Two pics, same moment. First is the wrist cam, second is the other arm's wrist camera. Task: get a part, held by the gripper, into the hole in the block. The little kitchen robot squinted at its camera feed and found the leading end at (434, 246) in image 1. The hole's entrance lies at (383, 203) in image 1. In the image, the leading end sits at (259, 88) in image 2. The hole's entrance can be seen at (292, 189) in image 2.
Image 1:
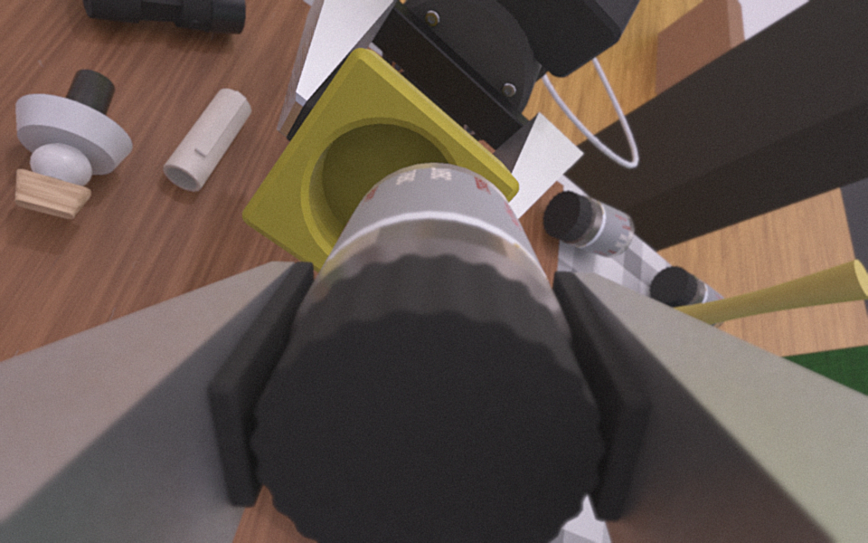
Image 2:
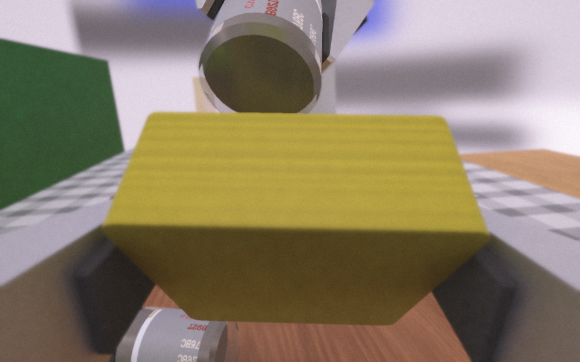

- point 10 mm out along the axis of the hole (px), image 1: (381, 214)
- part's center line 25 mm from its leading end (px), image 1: (432, 305)
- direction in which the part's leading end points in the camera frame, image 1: [0.02, -0.41, 0.91]
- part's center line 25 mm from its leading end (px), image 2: (268, 41)
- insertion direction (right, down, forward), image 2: [-0.03, 0.81, -0.58]
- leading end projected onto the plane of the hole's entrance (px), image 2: (248, 171)
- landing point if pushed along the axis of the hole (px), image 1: (429, 206)
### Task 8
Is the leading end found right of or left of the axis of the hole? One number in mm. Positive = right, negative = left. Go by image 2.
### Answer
-10.2
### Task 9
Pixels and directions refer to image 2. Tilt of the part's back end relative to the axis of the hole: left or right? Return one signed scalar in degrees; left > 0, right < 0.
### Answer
-3
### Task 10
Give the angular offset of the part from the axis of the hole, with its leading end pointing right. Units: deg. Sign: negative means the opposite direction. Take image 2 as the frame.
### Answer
-3
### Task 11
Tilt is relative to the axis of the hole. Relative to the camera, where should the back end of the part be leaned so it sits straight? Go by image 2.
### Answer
Toward the camera
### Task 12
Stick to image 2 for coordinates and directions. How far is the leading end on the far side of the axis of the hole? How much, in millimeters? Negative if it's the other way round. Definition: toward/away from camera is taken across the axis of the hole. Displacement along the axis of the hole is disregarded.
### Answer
-5.7
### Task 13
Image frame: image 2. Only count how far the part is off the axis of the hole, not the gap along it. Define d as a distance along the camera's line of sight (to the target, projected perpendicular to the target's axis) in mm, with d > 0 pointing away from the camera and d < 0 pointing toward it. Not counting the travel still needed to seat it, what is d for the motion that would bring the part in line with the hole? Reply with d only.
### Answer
5.7
